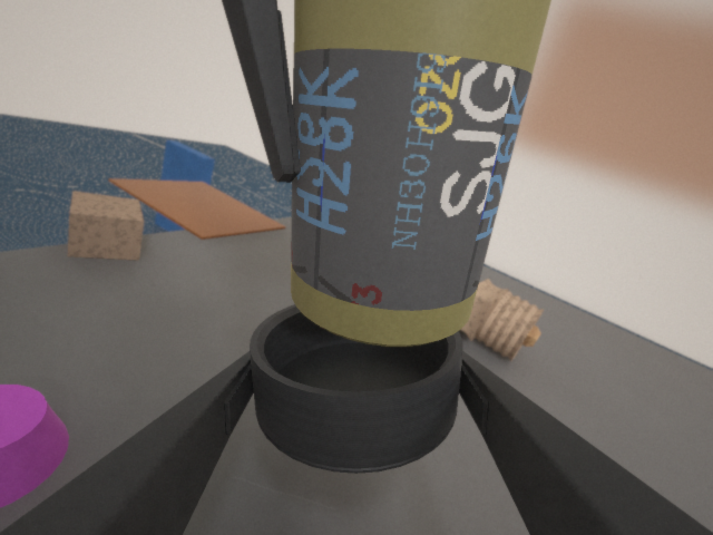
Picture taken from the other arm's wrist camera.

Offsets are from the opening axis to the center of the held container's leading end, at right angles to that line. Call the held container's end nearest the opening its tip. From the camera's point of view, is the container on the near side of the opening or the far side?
The near side.
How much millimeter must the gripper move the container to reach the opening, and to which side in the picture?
7.4 mm to the left
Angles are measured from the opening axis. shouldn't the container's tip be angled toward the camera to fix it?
yes
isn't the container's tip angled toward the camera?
no
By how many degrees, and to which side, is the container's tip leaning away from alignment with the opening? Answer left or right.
5 degrees, left
